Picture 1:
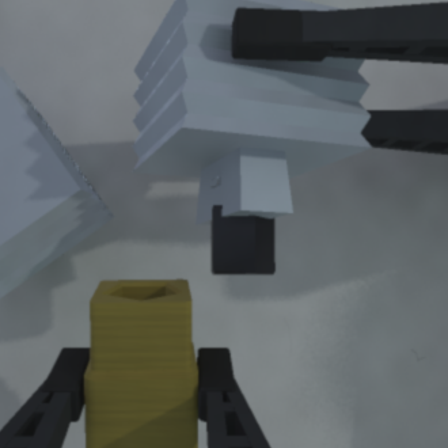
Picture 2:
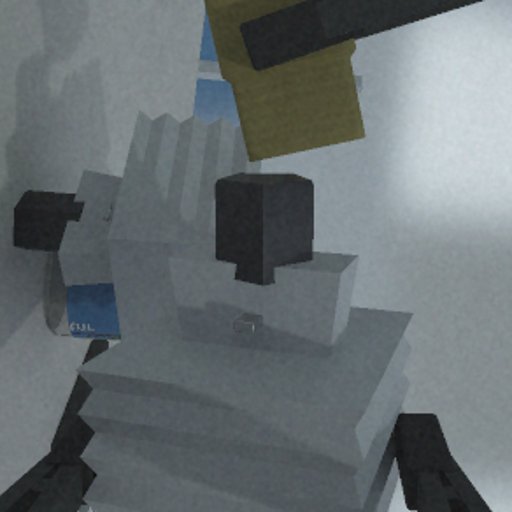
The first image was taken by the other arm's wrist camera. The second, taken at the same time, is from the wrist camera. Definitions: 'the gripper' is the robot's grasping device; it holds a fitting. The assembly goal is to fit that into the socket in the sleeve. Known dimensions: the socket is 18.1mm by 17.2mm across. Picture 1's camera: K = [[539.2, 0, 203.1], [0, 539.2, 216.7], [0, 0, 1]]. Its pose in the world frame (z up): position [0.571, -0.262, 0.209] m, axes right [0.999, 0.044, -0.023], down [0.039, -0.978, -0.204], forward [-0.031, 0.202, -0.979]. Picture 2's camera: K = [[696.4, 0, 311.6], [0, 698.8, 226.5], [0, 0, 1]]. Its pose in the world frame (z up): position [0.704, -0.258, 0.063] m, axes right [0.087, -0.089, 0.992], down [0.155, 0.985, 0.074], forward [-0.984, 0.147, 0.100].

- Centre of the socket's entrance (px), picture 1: (142, 290)
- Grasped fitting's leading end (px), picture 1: (240, 274)
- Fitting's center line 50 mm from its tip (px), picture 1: (239, 92)
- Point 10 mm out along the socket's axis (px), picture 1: (142, 249)
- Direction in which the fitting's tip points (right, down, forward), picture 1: [0.00, 0.99, -0.13]
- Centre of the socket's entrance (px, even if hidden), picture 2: (308, 144)
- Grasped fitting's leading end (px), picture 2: (265, 177)
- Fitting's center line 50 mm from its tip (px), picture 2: (264, 432)
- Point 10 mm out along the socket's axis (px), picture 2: (317, 189)
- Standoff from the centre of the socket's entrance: 2.0 mm
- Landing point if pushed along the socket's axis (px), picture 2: (262, 167)
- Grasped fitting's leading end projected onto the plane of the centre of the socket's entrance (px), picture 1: (240, 281)
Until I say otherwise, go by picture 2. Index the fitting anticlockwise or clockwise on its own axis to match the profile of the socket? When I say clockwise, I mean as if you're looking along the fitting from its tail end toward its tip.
Clockwise
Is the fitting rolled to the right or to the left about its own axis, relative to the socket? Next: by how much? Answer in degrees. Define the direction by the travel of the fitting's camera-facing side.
Left, 16°
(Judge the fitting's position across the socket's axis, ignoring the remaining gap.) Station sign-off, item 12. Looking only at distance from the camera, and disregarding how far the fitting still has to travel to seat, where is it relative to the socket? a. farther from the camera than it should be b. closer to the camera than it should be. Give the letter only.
b
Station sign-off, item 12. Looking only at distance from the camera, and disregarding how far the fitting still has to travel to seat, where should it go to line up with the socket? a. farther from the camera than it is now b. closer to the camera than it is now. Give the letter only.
a
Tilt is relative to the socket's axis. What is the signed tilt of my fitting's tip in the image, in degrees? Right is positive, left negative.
13°
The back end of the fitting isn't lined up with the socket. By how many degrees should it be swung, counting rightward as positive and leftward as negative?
+13°
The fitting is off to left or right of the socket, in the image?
Left
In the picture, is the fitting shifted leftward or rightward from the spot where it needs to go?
It's shifted leftward.
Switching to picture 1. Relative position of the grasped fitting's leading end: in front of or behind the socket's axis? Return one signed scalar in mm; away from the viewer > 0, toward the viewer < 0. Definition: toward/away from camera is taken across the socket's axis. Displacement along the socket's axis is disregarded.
9.3
